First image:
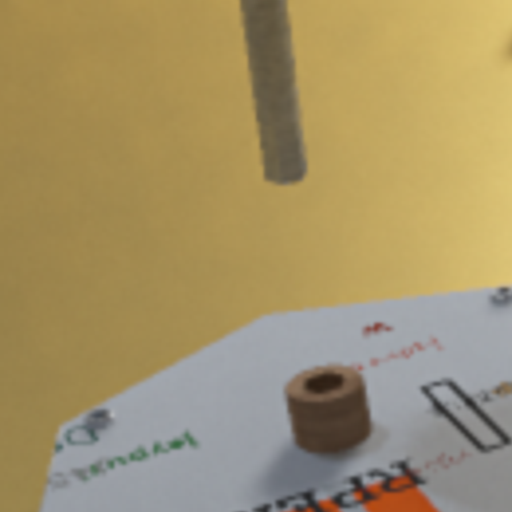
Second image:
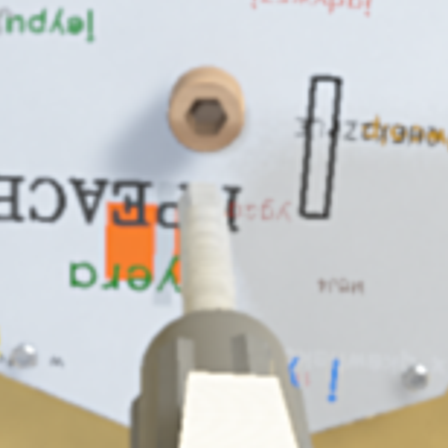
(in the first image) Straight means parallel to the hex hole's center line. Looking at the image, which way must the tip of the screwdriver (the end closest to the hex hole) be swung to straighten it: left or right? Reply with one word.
right
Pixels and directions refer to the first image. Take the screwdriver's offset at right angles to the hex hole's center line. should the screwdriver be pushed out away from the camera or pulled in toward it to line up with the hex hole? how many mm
pushed out away from the camera, 1.9 mm
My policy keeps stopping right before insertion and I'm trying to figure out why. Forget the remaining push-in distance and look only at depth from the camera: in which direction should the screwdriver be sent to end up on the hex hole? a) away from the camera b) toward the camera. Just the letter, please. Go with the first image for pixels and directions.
a
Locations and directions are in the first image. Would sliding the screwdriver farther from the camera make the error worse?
No
